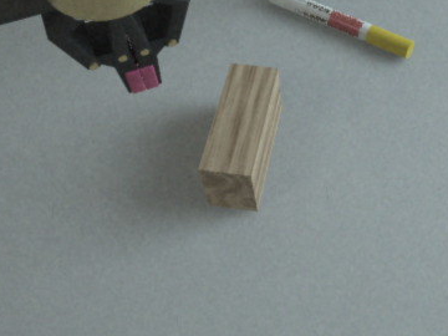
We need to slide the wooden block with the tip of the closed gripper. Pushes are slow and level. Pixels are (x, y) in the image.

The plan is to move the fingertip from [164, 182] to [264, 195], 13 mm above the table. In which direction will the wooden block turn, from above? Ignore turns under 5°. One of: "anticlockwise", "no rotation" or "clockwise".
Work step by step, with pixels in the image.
In the image, it goes mostly right.
The center of mass is at [243, 135]. Projected to the push's height, it's at [245, 144].
The push's line passes below the center of mass.
Pushing right, below the center of mass, turns it counterclockwise.
Answer: anticlockwise
